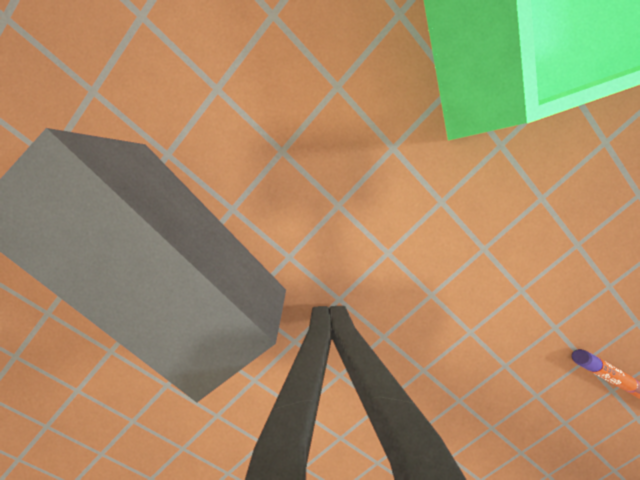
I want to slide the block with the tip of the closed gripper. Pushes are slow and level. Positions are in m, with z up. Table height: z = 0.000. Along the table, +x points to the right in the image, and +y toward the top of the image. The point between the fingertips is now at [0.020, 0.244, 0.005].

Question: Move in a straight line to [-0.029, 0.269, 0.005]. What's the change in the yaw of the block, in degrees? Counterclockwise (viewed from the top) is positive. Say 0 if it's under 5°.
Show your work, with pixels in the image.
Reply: The push goes from [329, 313] to [239, 275].
In the image, it goes mostly left.
The center of mass is at [169, 265]. Projected to the push's height, it's at [188, 252].
The push's line passes through the center of mass.
Pushing left, through the center of mass, slides it with almost no turn.
Answer: 0
